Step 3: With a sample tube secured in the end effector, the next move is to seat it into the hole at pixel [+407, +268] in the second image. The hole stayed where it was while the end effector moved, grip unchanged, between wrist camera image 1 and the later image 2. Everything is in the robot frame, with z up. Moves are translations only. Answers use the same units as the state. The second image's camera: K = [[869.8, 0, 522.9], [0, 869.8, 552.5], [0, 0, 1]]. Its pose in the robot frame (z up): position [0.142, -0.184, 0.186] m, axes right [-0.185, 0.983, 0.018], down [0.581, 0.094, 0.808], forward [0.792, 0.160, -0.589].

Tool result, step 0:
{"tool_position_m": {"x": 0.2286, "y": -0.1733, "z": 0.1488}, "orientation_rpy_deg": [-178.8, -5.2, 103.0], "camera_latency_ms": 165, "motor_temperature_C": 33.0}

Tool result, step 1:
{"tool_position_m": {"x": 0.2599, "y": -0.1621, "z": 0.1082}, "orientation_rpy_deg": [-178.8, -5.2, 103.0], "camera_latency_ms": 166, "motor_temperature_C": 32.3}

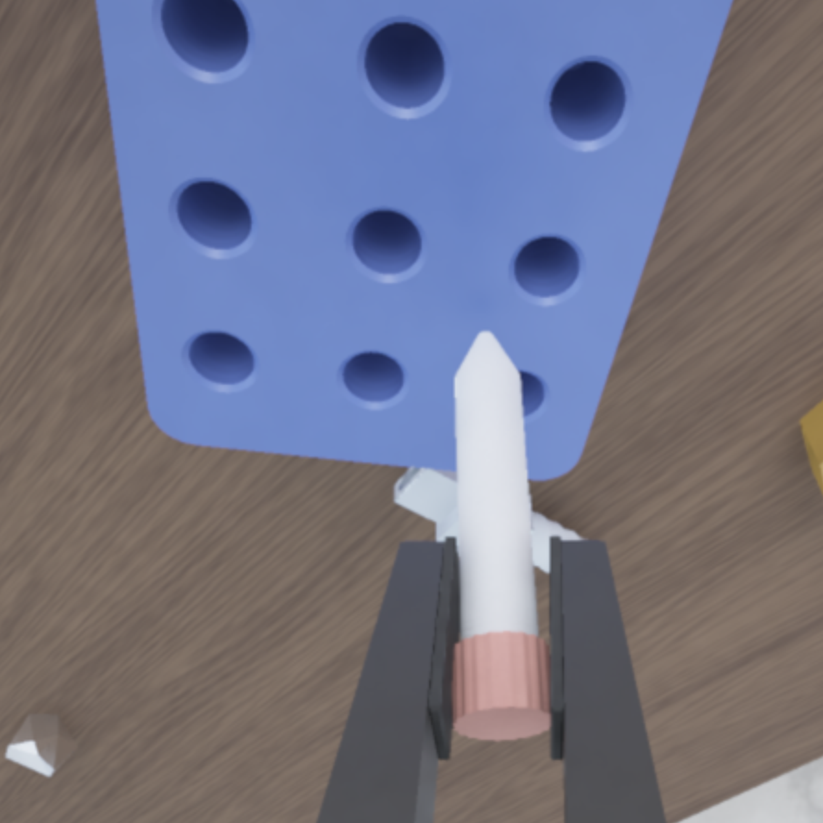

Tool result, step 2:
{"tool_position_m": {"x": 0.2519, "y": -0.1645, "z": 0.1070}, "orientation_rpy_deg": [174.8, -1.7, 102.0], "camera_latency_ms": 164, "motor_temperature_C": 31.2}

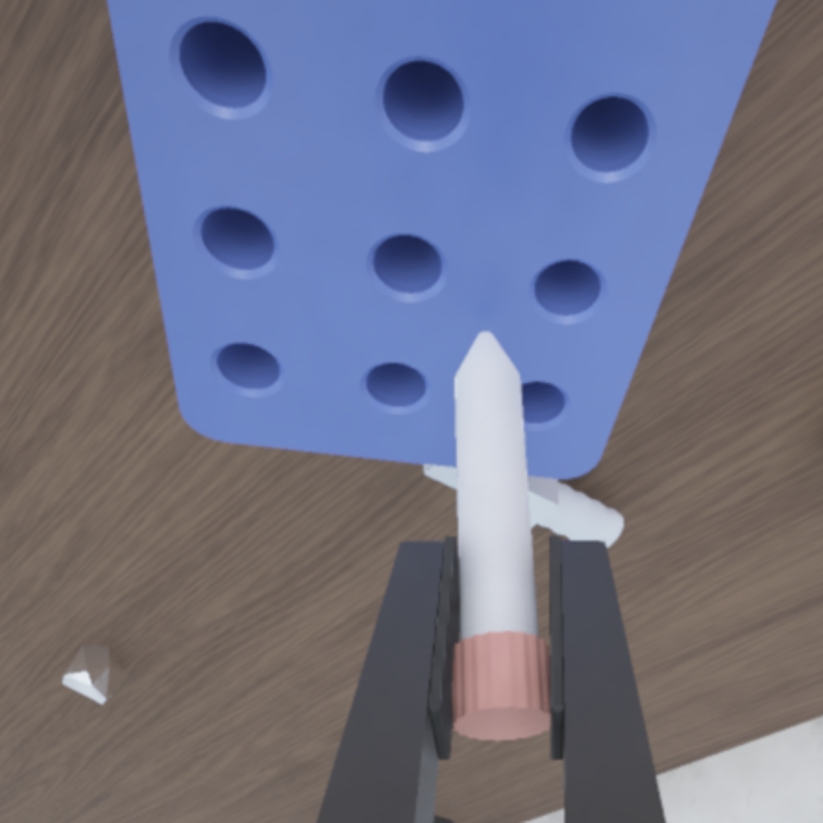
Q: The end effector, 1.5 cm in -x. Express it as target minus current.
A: {"x": -0.0150, "y": 0.0000, "z": 0.0000}
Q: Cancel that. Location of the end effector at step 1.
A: {"x": 0.2599, "y": -0.1621, "z": 0.1082}
